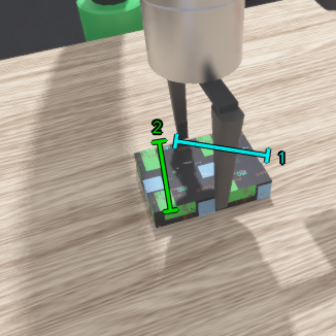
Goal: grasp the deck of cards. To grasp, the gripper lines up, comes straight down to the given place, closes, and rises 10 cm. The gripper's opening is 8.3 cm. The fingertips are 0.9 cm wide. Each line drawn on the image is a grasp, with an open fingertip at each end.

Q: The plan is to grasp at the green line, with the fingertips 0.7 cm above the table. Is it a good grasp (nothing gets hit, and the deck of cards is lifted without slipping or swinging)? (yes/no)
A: no
